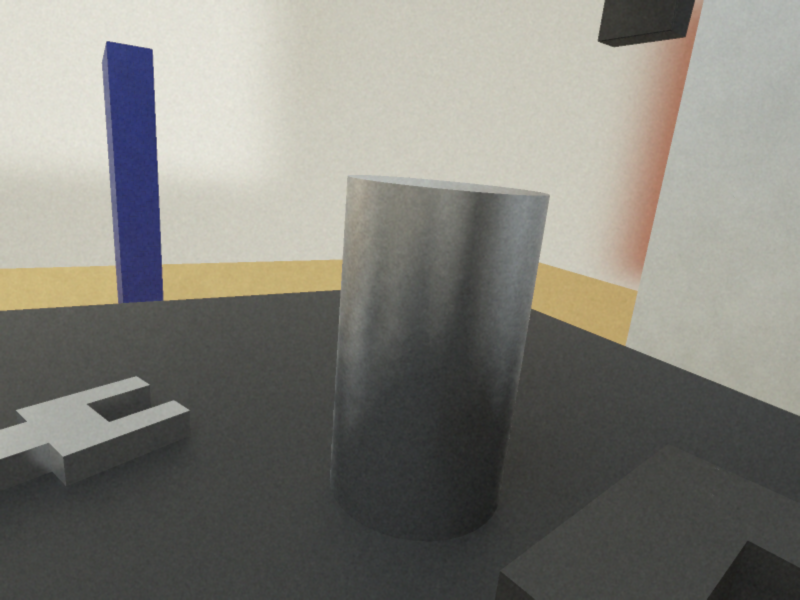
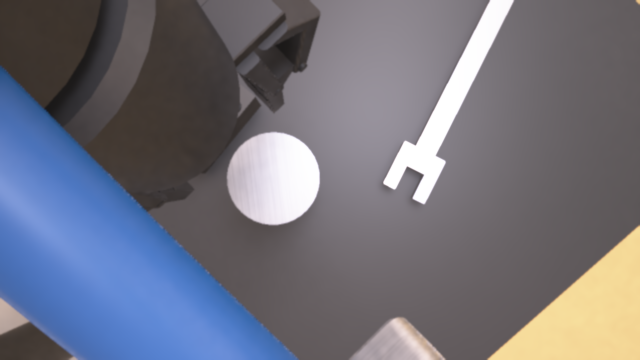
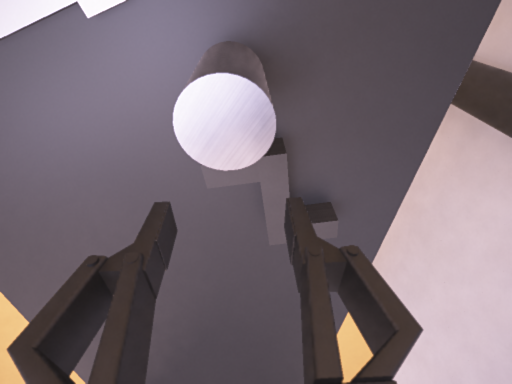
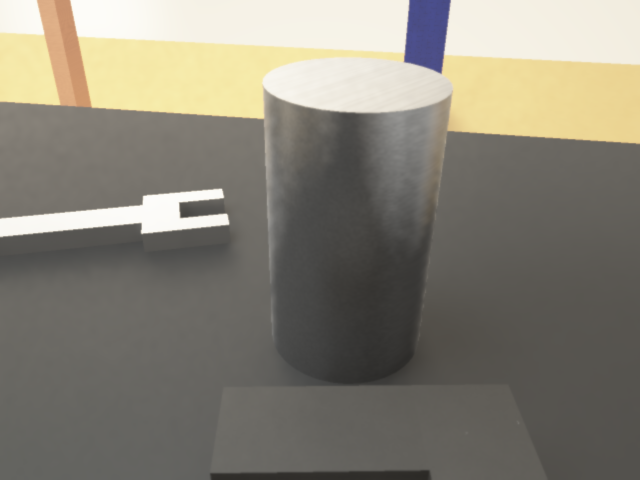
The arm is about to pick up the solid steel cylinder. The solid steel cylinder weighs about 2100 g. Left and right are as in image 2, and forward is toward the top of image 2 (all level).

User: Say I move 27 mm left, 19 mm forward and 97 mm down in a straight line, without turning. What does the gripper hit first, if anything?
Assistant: Nothing
